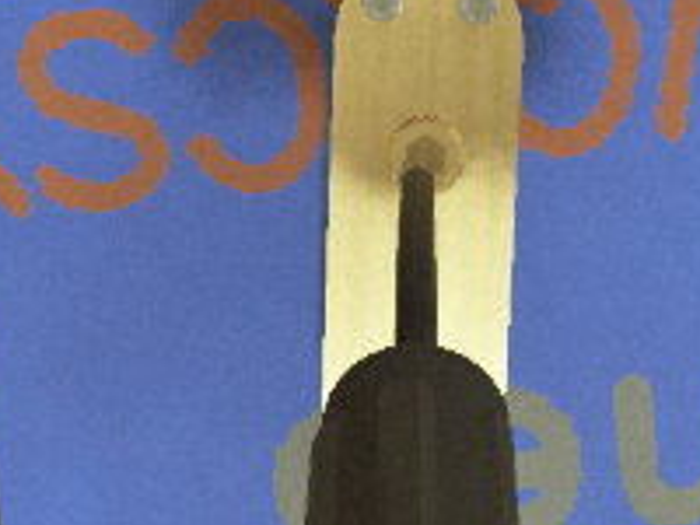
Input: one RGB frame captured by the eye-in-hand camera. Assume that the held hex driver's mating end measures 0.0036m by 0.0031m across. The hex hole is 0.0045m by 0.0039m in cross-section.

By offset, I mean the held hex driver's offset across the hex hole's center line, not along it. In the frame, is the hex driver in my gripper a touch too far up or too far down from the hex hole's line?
down
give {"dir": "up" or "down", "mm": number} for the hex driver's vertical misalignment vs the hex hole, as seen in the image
{"dir": "down", "mm": 2.1}
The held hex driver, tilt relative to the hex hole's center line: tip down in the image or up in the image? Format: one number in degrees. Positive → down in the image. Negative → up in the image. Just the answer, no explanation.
-21
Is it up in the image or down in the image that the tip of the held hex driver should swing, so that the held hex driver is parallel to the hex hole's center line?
down
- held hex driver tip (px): x=416, y=182
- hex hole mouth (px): x=425, y=157
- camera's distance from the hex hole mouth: 22.3 cm
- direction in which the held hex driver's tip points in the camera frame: [0.02, -0.58, 0.81]
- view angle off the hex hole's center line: 2°
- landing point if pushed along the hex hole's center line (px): x=416, y=180
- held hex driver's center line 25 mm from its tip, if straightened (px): x=416, y=193
